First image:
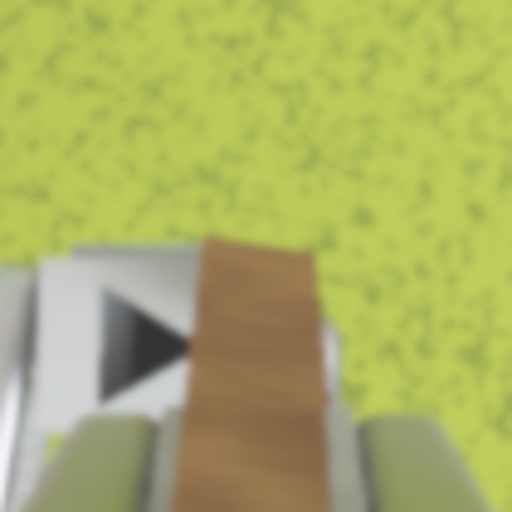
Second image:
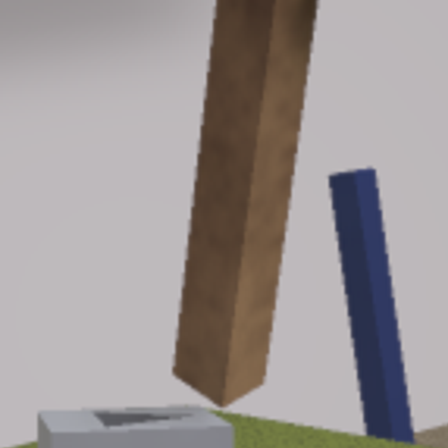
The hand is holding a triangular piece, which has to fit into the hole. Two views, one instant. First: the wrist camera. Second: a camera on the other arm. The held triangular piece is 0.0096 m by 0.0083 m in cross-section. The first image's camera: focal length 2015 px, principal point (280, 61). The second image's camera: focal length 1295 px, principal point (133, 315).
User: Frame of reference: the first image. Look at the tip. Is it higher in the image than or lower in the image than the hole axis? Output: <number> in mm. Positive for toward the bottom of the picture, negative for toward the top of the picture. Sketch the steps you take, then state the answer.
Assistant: Tip at (253, 274), hole at (134, 346)
Gap along the axis ≈ 1.8 mm
Pushed straight in, it lands at (255, 274)
Its miss has a component of 71.9 px toward the top of the picture
Scale that way ≈ 11.75 px/mm
Offset = 71.9 / 11.75 = 6.1 mm
=> -6.1
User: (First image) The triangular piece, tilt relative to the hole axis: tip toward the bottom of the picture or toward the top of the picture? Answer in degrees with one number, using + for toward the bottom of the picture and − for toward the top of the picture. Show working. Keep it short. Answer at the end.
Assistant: Tip at (253, 274)
50 mm back along its center line: (250, 498)
If it were straight, that would be at (188, 279)
The difference has a component of 220.9 px toward the bottom of the picture
At about 16.84 px/mm, that's 220.9 / 16.84 = 13.1 mm
Its tail end leans asin(13.1 / 50) = 15° that way, so its tip points toward the top of the picture
=> -15
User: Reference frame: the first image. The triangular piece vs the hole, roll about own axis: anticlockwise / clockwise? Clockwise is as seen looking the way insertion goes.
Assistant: Anticlockwise
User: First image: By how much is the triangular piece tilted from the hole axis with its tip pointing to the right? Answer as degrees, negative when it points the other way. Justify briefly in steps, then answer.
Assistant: Tip at (253, 274)
50 mm back along its center line: (250, 498)
If it were straight, that would be at (188, 279)
The difference has a component of 60.2 px to the right
At about 16.74 px/mm, that's 60.2 / 16.74 = 3.6 mm
Its tail end leans asin(3.6 / 50) = 4° that way, so its tip points to the left
=> -4
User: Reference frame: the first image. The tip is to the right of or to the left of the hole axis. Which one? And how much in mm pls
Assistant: Right, 10.3 mm
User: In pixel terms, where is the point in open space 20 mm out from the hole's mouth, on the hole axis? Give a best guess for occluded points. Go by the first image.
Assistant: (98, 357)
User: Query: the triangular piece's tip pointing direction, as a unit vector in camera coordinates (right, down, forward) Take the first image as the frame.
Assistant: [-0.01, -0.16, 0.99]
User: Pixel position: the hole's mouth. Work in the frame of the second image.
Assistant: (130, 418)
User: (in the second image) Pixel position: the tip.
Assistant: (219, 388)
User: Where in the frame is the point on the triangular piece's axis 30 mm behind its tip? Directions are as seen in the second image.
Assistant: (257, 93)
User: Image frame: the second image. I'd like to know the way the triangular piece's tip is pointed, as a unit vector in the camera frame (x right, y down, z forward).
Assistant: [-0.10, 0.95, 0.30]
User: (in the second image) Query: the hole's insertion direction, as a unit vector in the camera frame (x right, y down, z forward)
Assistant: [0.02, 1.00, 0.06]
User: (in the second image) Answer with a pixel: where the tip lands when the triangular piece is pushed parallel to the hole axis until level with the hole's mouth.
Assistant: (219, 406)
